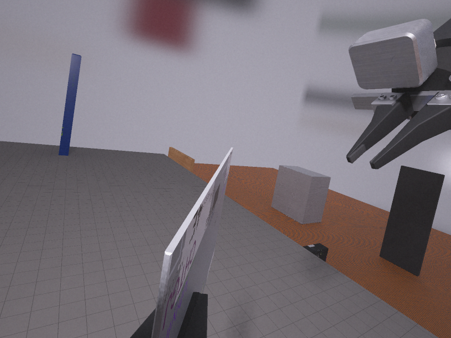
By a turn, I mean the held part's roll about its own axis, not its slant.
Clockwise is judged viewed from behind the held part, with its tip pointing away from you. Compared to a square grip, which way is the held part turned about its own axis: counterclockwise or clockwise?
clockwise
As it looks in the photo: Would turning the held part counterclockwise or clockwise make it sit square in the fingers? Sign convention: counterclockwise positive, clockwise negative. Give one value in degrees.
8
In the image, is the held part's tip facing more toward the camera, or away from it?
away
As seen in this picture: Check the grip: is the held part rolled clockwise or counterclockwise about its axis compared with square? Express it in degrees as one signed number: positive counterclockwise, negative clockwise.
-8
